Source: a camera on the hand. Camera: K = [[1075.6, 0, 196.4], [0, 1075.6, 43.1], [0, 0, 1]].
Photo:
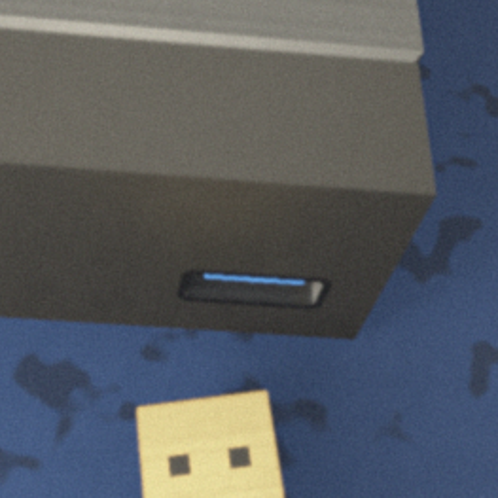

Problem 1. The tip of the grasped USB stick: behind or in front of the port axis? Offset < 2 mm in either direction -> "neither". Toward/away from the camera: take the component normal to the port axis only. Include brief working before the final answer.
Leading end at (202, 405), port at (253, 289)
Gap along the axis ≈ 10.1 mm
Pushed straight in, it lands at (203, 302)
Its miss has a component of 13.1 px away from the viewer
Scale that way ≈ 4.54 px/mm
Offset = 13.1 / 4.54 = 2.9 mm
=> Behind

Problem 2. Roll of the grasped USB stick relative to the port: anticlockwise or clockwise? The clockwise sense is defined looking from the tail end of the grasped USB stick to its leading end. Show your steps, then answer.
Across its leading end, its midline runs from (137, 413) to (266, 396)
Matched to the port, that would run from (137, 410) to (265, 400)
So it's rolled about 8° anticlockwise
=> Anticlockwise

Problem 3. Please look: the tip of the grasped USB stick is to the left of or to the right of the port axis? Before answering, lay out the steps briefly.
Leading end at (202, 405), port at (253, 289)
Gap along the axis ≈ 10.1 mm
Pushed straight in, it lands at (203, 302)
Its miss has a component of 49.9 px to the left
Scale that way ≈ 10.35 px/mm
Offset = 49.9 / 10.35 = 4.8 mm
=> Left

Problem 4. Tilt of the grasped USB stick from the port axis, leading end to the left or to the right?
Left
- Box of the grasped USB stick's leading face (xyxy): [135, 388, 267, 421]
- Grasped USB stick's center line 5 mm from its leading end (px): (209, 460)
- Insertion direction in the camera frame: [0.02, -0.78, 0.62]
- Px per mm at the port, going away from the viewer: 4.6
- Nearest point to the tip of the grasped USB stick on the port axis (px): (255, 394)
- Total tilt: 8°
